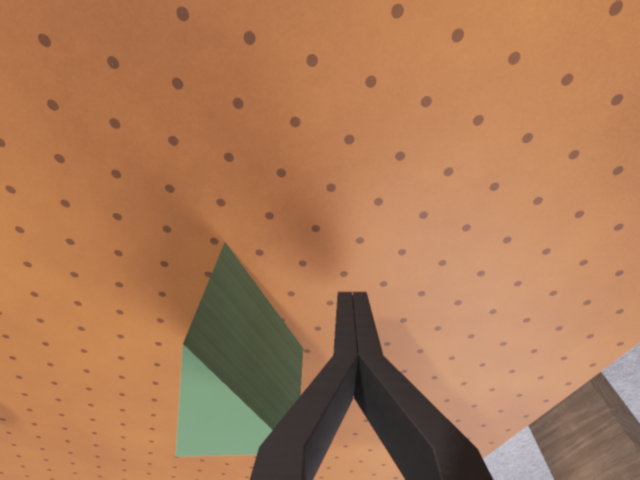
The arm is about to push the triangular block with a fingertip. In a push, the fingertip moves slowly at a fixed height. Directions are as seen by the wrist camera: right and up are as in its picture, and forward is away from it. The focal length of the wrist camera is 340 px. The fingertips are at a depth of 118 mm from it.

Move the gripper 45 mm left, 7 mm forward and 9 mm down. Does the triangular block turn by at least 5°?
Yes.

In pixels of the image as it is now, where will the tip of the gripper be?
(226, 335)

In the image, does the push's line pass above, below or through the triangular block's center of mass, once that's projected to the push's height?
Above it

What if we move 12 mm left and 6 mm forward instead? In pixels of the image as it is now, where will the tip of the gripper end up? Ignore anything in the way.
(315, 309)

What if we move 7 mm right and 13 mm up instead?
(369, 278)

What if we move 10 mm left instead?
(321, 313)

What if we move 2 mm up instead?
(350, 309)
